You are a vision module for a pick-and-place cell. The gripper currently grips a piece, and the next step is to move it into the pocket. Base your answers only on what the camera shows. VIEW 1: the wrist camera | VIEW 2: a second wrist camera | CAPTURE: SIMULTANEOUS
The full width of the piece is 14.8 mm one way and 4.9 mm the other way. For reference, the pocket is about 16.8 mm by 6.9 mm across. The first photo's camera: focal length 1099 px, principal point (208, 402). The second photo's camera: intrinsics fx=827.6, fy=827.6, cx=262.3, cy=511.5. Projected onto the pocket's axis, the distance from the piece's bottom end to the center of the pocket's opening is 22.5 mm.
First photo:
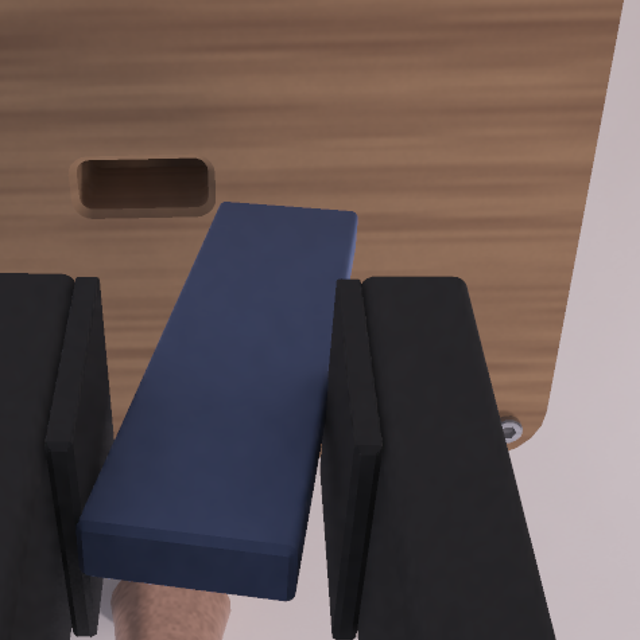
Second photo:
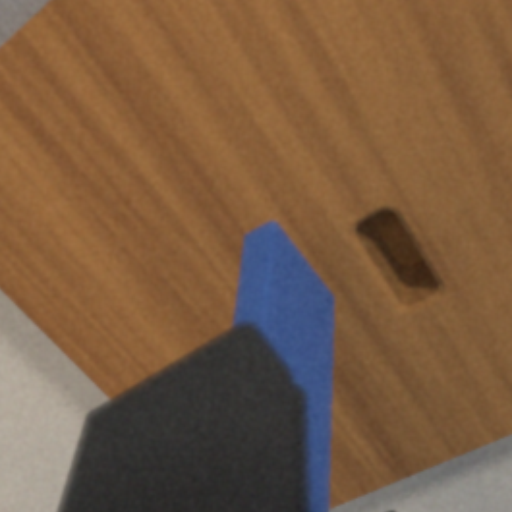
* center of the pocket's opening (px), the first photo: (142, 187)
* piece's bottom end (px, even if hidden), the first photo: (287, 225)
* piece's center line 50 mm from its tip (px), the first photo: (199, 514)
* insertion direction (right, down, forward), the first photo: [0.03, -0.60, 0.80]
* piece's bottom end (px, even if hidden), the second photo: (291, 266)
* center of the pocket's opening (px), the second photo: (397, 262)
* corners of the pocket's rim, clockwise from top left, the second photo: (350, 231), (390, 207), (442, 292), (404, 312)
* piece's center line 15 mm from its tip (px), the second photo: (284, 349)
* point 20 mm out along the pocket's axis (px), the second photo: (399, 335)
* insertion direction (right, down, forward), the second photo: [0.10, -0.71, 0.69]
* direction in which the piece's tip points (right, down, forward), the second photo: [0.07, -0.82, 0.57]
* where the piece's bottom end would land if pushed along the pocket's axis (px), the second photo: (303, 189)
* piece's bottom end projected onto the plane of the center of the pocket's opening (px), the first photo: (282, 140)

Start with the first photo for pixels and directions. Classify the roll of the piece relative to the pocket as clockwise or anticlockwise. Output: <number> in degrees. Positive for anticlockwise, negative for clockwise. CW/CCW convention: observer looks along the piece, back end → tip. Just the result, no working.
-2

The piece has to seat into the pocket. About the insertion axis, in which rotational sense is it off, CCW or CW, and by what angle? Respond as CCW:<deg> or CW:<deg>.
CW:2

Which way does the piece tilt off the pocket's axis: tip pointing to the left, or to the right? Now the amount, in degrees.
right, 9 deg

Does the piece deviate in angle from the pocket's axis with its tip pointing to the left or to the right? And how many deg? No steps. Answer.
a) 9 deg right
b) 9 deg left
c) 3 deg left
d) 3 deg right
a

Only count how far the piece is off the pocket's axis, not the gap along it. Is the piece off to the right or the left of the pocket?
It's off to the right.

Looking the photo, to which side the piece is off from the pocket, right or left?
Right

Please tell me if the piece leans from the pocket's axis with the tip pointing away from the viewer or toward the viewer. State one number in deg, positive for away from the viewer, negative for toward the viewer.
3

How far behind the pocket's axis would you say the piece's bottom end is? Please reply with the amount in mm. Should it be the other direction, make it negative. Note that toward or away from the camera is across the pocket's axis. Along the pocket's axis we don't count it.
-7.5

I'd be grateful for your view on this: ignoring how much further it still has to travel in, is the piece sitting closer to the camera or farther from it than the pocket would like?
closer

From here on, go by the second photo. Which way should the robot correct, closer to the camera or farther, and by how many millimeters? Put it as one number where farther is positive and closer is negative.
+11.3 mm

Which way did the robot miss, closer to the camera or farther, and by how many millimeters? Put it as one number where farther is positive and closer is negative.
-11.3 mm
